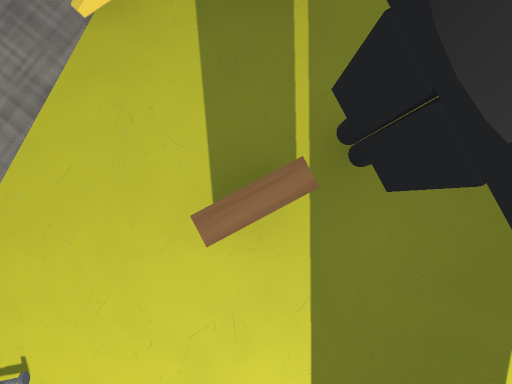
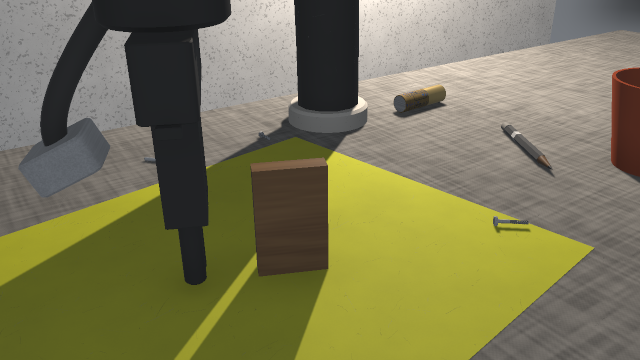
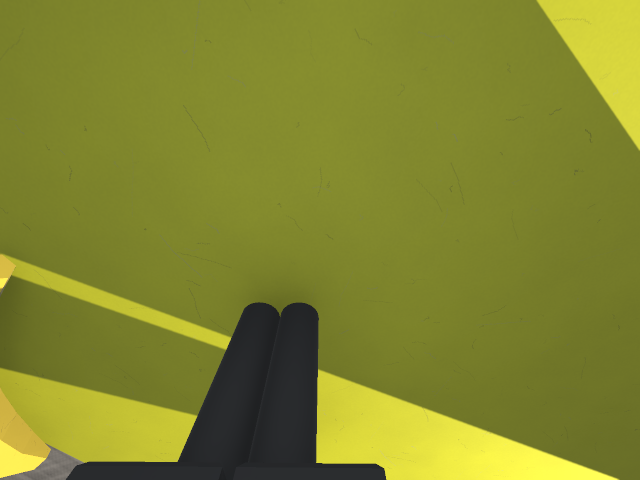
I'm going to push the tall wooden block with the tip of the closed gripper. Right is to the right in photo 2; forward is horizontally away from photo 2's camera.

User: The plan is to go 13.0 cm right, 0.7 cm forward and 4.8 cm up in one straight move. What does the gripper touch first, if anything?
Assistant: The tall wooden block
